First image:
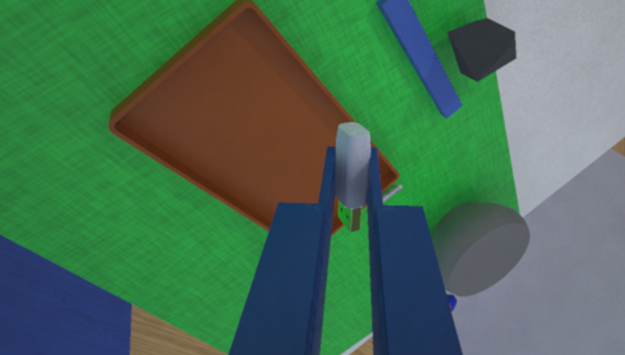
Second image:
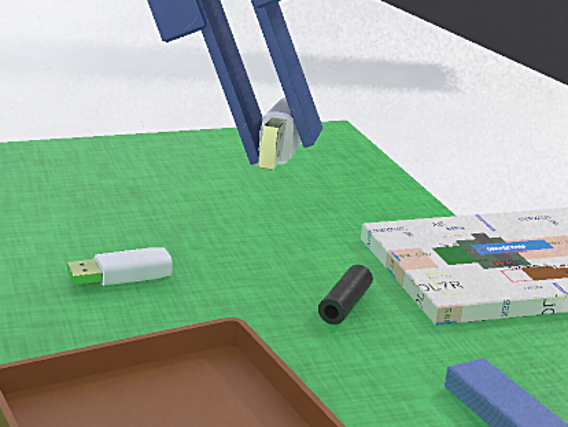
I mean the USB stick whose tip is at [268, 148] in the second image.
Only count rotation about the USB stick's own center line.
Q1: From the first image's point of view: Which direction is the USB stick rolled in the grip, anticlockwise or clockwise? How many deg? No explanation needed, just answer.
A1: 27° anticlockwise
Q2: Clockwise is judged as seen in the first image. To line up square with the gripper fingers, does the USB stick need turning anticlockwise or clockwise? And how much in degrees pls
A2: 27° clockwise
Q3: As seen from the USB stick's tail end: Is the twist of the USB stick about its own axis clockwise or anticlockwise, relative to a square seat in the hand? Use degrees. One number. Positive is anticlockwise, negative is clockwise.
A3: 27
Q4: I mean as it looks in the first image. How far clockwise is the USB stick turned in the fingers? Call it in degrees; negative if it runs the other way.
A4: -27
